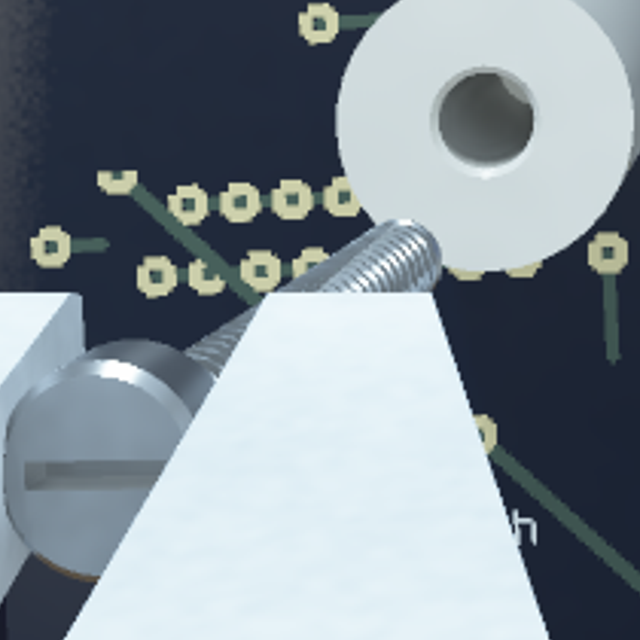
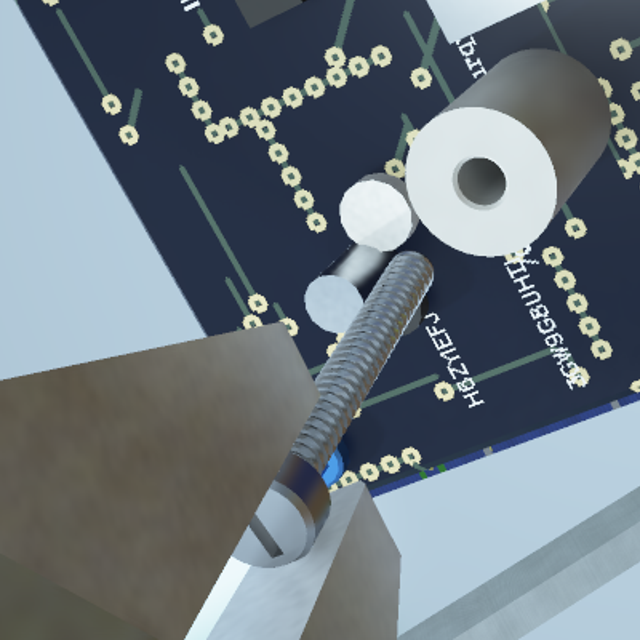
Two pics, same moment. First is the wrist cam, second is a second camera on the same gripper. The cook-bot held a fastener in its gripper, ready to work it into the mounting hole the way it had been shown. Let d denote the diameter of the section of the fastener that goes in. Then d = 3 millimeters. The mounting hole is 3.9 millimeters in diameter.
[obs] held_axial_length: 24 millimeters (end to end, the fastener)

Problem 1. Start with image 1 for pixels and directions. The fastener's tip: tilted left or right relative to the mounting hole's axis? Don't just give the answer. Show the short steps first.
Tip at x=402, y=260
20 mm back along its center line: x=163, y=428
If it were straight, that would be at x=258, y=427
The difference has a component of 96.1 px left
At about 37.03 px/mm, that's 96.1 / 37.03 = 2.6 mm
Its rear end leans asin(2.6 / 20) = 7° that way, so its tip points right
=> right
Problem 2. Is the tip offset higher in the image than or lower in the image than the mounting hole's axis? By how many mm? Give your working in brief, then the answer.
Tip at x=402, y=260, mounting hole at x=485, y=121
Gap along the axis ≈ 17.2 mm
Pushed straight in, it lands at x=486, y=164
Its miss has a component of 42.7 px toward the bottom of the picture
Scale that way ≈ 24.98 px/mm
Offset = 42.7 / 24.98 = 1.7 mm
=> lower, 1.7 mm
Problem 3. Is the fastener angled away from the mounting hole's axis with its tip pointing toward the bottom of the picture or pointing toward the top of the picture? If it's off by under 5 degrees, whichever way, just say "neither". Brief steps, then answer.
Tip at x=402, y=260
20 mm back along its center line: x=163, y=428
If it were straight, that would be at x=258, y=427
The difference has a component of 2.6 px toward the bottom of the picture
At about 37.32 px/mm, that's 2.6 / 37.32 = 0.1 mm
Its rear end leans asin(0.1 / 20) = 0° that way
=> neither
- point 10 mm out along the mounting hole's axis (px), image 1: x=439, y=169
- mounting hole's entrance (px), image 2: x=480, y=182
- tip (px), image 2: x=413, y=269
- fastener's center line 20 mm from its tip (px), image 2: x=290, y=471
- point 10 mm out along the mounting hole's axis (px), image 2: x=431, y=234
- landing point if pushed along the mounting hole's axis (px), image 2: x=499, y=175
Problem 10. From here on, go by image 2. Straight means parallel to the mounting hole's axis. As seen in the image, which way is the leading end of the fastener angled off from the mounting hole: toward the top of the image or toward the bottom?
top
